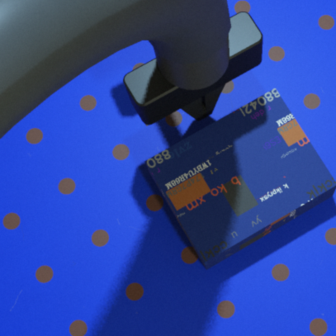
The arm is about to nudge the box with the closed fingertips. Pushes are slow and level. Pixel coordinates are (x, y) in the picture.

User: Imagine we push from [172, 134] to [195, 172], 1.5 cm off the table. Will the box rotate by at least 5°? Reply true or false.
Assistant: true
